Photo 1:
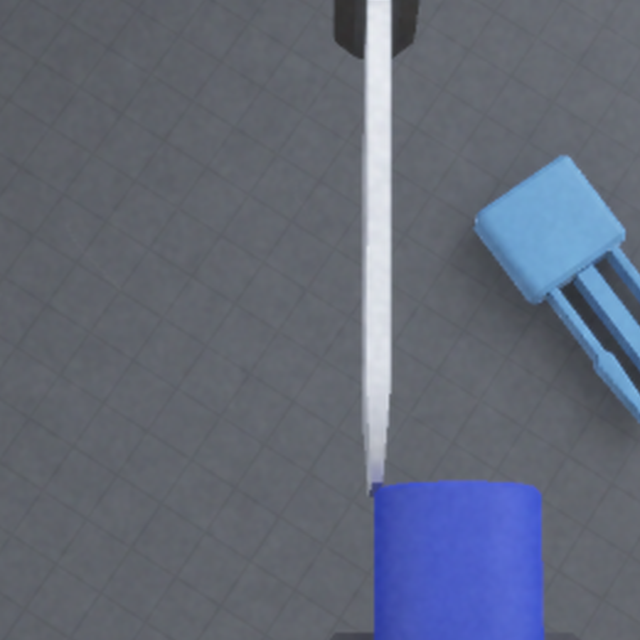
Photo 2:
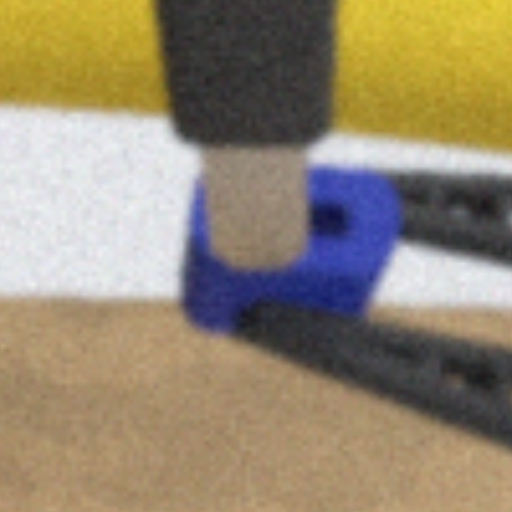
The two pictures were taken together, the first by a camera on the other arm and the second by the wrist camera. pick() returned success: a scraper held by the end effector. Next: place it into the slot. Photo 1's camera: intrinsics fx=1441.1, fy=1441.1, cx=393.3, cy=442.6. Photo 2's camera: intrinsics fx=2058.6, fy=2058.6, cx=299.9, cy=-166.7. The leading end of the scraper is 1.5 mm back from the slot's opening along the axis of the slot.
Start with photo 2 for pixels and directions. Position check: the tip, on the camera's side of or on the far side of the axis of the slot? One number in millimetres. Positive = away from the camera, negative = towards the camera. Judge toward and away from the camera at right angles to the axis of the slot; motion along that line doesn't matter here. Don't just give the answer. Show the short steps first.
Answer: Photo 2: tip at (260, 264), slot at (295, 217)
Photo 1: tip at (375, 489), slot at (450, 500)
Let g be the gap along the axis, d the offset away from photo 2's camera, and s the offset to the right in photo 2
s ≈ -2.4 mm
In photo 2 it looks -6.3 mm out along the axis: 0.33 g + 0.94 d + 0.01 s = -6.3
In photo 1 it looks 1.0 mm out along the axis: 0.99 g + 0.02 d + 0.12 s = 1.0
Solving: g = 1.4 mm, d = -7.2 mm
So: -7.2
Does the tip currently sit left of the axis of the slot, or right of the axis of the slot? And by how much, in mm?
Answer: Left, 2.4 mm
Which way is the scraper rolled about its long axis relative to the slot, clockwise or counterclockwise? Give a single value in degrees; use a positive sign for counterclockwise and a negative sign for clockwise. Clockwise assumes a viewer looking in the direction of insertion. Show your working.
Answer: Across its tip, its midline runs from (235, 264) to (286, 264)
Matched to the slot, that would run from (235, 262) to (286, 265)
So it's rolled about 3° counterclockwise
So: 3
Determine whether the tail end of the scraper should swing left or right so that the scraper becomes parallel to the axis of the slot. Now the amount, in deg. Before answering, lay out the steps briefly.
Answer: Tip at (260, 264)
50 mm back along its center line: (251, 100)
If it were straight, that would be at (302, 104)
The difference has a component of 49.6 px left
At about 10.46 px/mm, that's 49.6 / 10.46 = 4.7 mm
Its tail end leans asin(4.7 / 50) = 5° that way, so its tip points right
So: Right, 5 degrees
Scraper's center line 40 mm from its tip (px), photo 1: (376, 86)
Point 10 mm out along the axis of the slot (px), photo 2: (303, 188)
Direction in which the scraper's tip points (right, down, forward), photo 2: [0.00, 0.49, 0.87]
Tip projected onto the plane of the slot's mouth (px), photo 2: (259, 268)
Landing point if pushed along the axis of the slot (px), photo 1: (375, 505)
